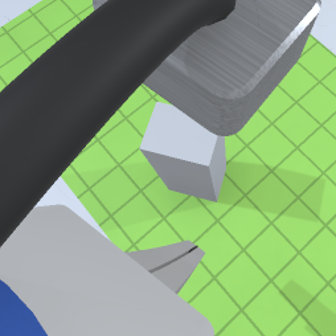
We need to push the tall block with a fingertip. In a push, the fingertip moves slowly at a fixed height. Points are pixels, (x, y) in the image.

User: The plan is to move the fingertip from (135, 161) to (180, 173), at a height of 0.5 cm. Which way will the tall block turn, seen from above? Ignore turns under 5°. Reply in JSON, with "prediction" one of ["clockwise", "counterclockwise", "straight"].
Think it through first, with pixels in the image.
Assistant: In the image, it goes mostly right.
The center of mass is at (191, 159). Projected to the push's height, it's at (197, 177).
The push's line passes through the center of mass.
Pushing right, through the center of mass, slides it with almost no turn.
Answer: {"prediction": "straight"}
